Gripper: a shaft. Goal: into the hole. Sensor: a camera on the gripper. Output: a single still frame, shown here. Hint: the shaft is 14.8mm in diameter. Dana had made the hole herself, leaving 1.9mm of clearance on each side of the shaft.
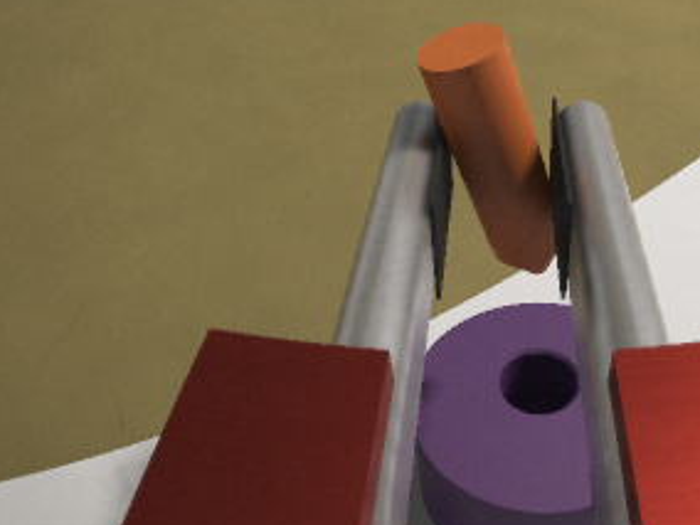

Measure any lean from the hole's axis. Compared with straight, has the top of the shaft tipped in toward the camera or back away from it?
It has tipped 3 degrees in toward the camera.

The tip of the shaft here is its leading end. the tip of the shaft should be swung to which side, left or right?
left

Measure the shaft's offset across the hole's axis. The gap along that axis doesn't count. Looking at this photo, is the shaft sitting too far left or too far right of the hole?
It's sitting too far left.

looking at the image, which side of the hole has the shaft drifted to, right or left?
left

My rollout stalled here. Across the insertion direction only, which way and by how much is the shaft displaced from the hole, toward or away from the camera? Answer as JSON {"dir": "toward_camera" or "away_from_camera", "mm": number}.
{"dir": "away_from_camera", "mm": 4}

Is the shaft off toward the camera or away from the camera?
away from the camera
